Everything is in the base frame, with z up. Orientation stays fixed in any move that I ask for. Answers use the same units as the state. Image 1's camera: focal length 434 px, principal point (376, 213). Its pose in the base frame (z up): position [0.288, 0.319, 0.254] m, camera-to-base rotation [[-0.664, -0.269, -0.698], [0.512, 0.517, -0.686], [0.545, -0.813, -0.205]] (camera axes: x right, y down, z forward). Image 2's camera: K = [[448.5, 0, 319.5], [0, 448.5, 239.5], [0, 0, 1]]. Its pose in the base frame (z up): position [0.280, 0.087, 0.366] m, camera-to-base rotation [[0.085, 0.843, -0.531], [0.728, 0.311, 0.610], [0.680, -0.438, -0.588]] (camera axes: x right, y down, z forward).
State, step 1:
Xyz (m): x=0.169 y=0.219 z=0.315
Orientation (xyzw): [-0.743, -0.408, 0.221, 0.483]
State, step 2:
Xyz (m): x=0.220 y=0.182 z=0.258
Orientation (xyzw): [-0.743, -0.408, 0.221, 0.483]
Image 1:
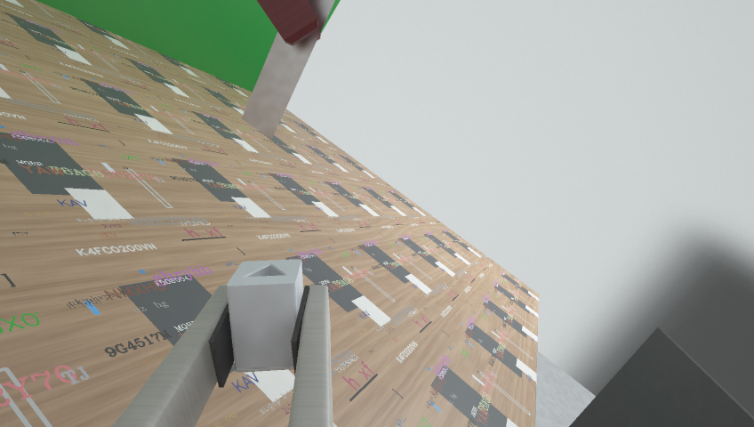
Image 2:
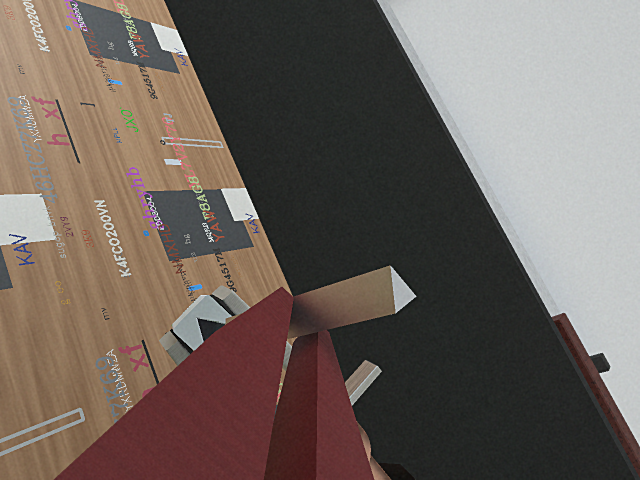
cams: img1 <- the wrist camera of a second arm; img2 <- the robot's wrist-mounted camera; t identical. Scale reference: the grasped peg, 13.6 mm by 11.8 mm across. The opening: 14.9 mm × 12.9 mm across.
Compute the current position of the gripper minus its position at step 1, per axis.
x=0.051 y=-0.037 z=-0.057

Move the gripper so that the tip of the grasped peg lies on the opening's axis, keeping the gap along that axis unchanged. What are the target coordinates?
x=0.221 y=0.179 z=0.256
